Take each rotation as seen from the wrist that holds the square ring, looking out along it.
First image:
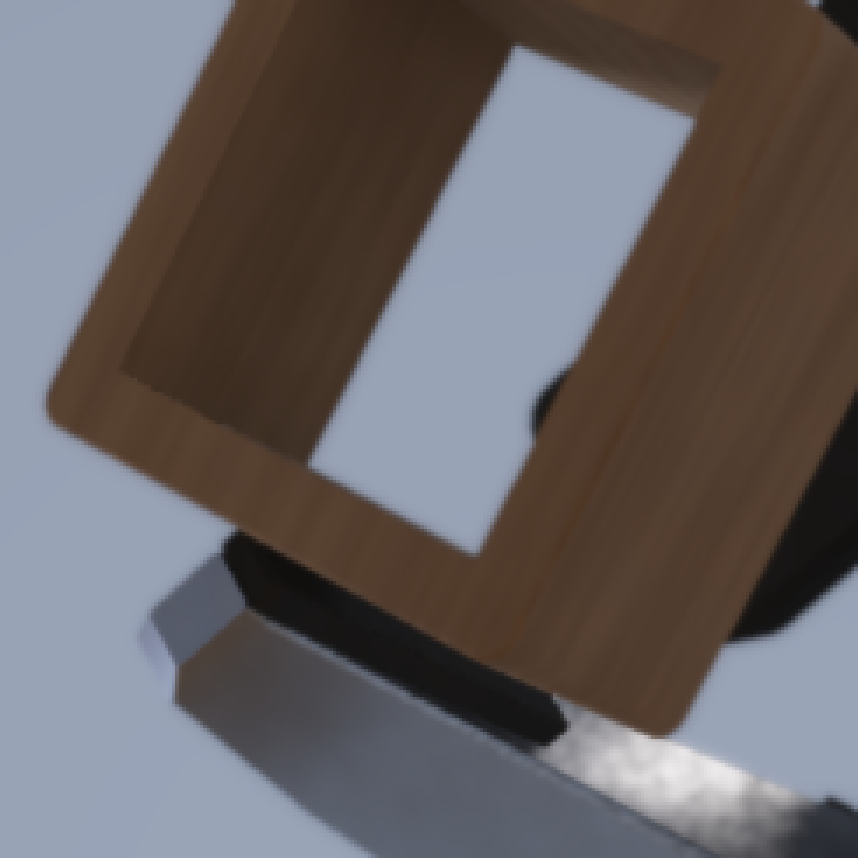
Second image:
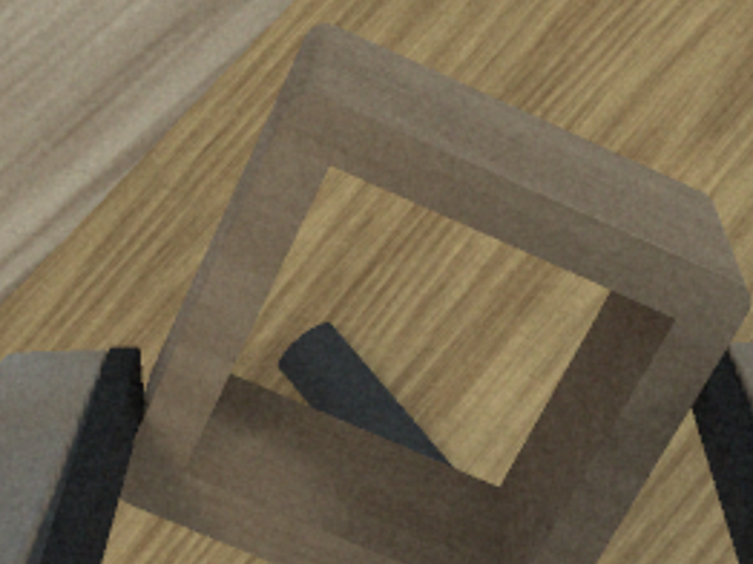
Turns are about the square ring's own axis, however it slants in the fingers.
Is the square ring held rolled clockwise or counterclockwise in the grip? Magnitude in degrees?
clockwise, 26°
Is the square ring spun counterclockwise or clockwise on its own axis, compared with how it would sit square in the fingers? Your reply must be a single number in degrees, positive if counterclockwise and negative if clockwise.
-26
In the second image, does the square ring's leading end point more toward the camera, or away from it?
away
